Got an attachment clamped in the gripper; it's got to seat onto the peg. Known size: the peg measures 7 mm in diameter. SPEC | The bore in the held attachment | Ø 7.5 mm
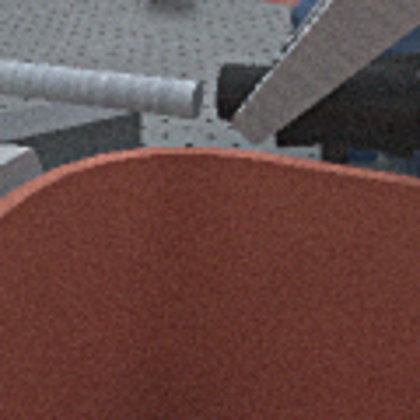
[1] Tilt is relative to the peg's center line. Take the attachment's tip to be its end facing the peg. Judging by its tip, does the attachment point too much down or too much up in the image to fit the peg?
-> down
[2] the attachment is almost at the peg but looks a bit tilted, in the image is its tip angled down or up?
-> its tip is angled down.
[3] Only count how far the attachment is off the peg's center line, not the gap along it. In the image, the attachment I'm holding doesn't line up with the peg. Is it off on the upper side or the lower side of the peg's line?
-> upper
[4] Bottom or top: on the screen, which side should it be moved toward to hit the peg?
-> bottom
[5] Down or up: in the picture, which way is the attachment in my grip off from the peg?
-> up
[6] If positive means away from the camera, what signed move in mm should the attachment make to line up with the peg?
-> -7.3 mm
